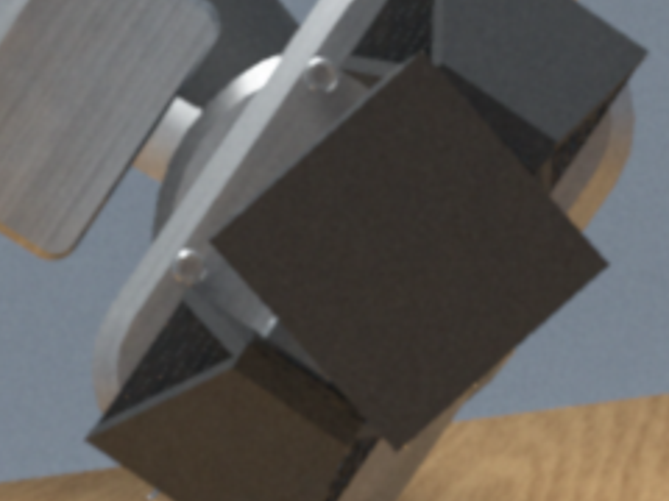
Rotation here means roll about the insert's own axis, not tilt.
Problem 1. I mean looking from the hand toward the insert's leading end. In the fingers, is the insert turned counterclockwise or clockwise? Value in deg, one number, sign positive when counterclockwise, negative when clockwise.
+14
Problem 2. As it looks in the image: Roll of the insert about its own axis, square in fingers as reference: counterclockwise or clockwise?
clockwise
